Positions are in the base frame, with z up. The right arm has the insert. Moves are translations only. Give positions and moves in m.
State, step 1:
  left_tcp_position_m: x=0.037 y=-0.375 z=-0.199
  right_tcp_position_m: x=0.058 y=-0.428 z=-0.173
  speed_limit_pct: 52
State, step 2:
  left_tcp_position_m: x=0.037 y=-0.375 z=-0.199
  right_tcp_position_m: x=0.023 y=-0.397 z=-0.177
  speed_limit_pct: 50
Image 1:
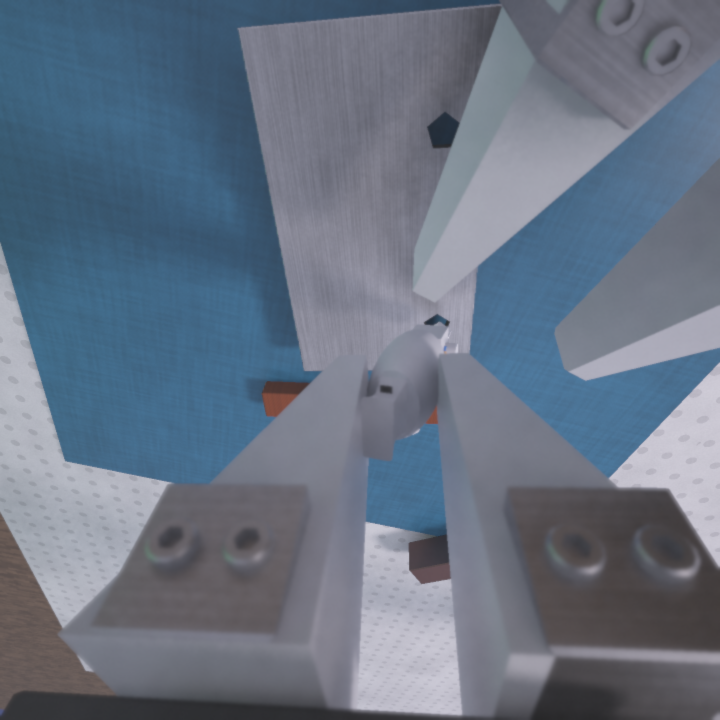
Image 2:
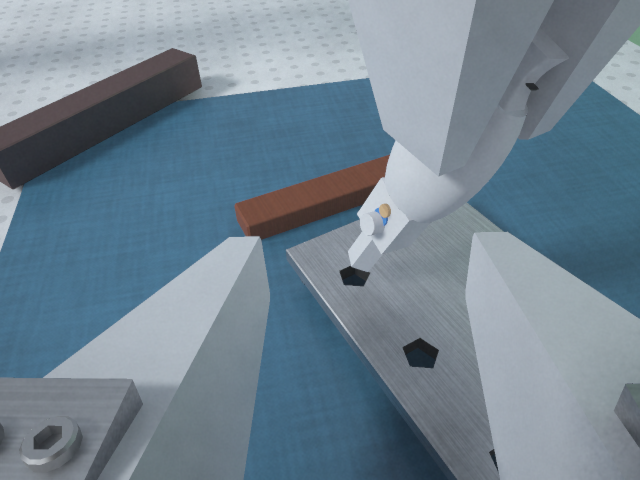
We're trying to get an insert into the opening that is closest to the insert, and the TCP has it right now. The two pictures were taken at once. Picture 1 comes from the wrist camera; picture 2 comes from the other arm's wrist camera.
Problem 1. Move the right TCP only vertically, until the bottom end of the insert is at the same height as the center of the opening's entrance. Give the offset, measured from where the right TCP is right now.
x=0.000 y=0.000 z=-0.010
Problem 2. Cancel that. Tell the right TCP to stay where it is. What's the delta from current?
x=0.000 y=0.000 z=0.000
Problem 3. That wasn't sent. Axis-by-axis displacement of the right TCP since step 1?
x=-0.035 y=0.031 z=-0.004
